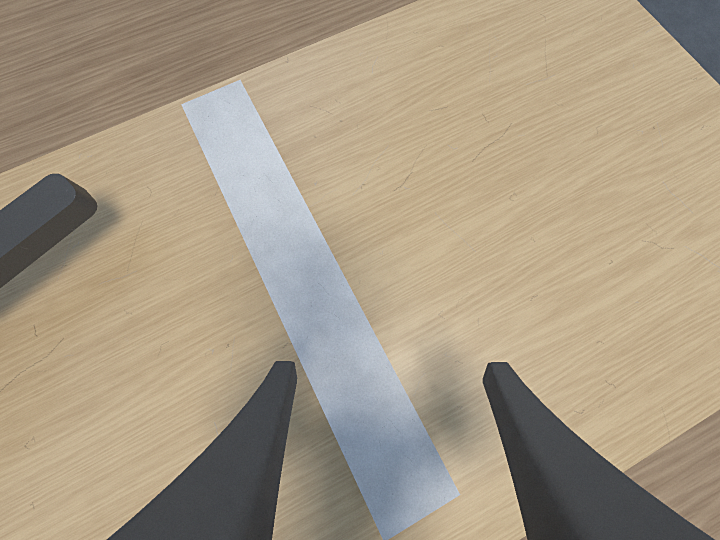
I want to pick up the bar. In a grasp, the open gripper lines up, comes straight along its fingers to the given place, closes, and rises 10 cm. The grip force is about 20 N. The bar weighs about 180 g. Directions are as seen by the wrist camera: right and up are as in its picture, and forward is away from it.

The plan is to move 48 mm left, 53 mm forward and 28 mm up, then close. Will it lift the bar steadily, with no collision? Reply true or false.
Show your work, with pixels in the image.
Open fingertips: (222, 285) and (352, 286)
Their height above the table: 23 mm
Way in: a finger hits the bar at (357, 300).
Answer: false
